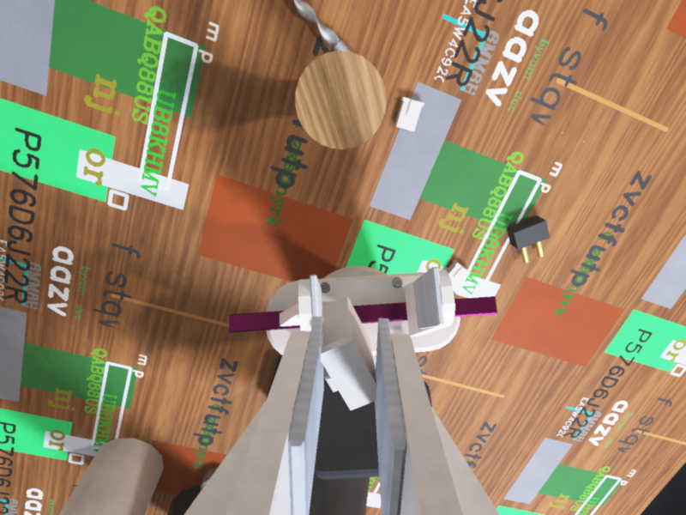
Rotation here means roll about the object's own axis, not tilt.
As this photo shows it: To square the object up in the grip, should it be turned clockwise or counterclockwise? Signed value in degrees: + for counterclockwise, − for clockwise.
-26
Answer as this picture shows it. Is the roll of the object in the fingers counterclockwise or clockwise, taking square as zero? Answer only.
Counterclockwise
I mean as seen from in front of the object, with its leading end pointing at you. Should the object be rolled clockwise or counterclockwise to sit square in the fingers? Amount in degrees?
Counterclockwise, 26 deg
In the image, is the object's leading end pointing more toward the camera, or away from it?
Away
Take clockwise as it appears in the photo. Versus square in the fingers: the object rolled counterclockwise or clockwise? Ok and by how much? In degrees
Counterclockwise, 26 deg
